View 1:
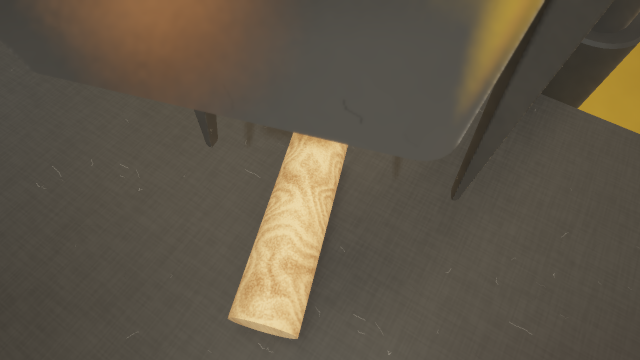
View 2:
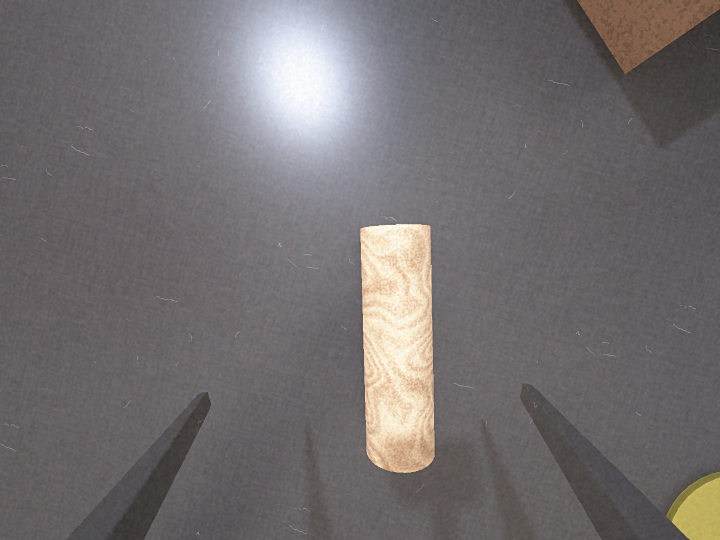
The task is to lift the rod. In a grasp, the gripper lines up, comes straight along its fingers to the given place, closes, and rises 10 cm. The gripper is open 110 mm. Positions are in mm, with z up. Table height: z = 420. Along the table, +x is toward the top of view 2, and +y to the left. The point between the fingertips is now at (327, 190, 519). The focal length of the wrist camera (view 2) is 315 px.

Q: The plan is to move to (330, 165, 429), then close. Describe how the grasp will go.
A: It's held firmly, and lifts cleanly.

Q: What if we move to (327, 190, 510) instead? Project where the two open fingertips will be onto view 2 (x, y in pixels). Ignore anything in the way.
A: (220, 388) and (509, 380)

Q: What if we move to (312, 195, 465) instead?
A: (248, 379) and (457, 374)

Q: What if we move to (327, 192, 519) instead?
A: (201, 398) and (513, 390)

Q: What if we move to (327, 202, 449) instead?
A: (245, 343) and (437, 338)

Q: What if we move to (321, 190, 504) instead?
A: (227, 395) and (502, 388)

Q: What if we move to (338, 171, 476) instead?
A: (288, 336) and (514, 330)

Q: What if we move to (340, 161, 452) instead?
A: (317, 322) and (513, 316)
